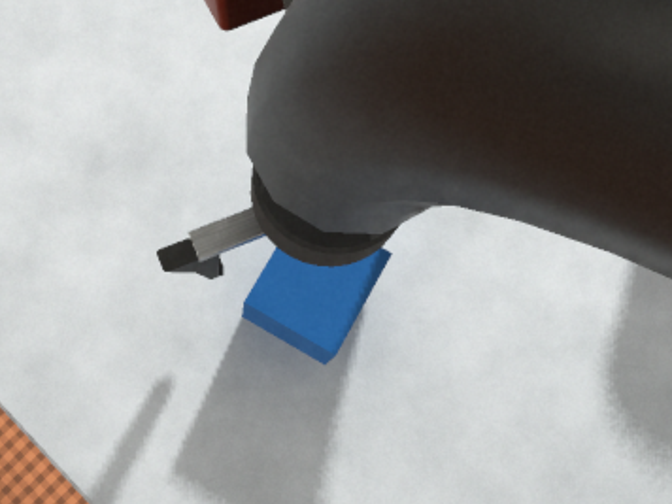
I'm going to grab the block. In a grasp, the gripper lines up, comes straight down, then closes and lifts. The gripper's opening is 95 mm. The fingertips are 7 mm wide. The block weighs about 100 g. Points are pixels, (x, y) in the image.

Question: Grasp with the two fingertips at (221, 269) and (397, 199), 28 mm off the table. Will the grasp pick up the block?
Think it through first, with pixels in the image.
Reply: Way in: clear.
The fingers overlap it by 14 mm from their tips.
They meet a corner or a slope.
That's too steep for friction to hold.
Answer: No.
